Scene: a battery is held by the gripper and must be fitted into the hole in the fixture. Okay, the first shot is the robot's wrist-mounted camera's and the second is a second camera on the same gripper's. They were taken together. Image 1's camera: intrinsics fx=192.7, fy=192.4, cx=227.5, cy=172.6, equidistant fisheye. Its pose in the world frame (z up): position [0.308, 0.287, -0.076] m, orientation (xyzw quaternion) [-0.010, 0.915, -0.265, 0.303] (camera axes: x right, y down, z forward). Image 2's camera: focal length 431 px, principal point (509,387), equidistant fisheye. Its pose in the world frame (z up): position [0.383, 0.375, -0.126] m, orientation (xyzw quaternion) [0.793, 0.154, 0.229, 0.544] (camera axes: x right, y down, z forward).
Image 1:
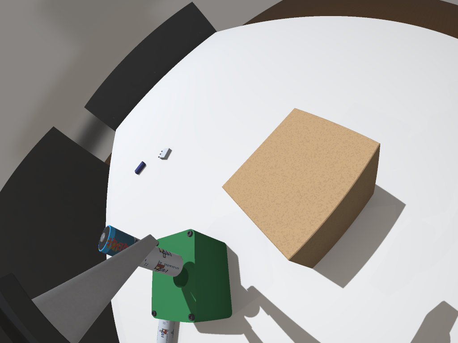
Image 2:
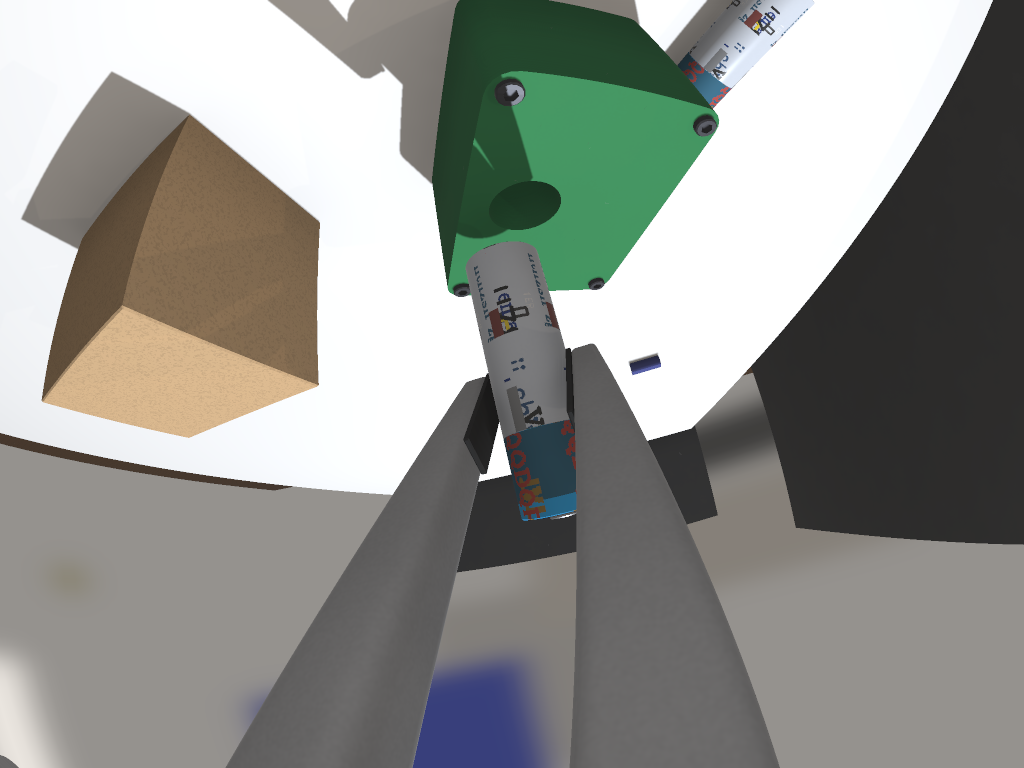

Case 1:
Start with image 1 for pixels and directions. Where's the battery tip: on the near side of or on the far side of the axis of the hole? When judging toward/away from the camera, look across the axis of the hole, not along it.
Near side
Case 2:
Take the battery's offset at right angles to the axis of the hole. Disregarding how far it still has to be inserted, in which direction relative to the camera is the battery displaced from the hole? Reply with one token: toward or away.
toward
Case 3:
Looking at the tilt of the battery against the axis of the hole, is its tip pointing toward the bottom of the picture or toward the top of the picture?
Down
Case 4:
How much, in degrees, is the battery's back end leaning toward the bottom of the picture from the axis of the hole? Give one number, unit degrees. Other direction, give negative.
-3
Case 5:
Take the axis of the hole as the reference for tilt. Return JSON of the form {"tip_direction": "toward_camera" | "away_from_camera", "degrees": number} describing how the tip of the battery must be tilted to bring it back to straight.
{"tip_direction": "away_from_camera", "degrees": 4}
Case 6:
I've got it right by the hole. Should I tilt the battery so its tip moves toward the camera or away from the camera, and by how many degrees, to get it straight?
Tip away from the camera, 4°
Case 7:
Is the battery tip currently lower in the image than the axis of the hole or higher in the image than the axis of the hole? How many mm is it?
Higher, 9.9 mm
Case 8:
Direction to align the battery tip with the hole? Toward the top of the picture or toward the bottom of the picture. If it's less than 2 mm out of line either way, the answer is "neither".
Down
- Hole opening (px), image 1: (180,277)
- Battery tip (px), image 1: (175,265)
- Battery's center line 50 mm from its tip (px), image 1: (126,248)
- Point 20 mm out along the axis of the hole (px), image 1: (164,274)
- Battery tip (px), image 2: (501,261)
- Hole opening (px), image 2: (525,206)
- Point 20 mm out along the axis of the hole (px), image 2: (541,261)
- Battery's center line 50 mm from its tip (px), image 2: (544,433)
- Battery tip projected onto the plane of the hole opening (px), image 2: (493,225)
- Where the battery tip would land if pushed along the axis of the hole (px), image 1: (186,268)
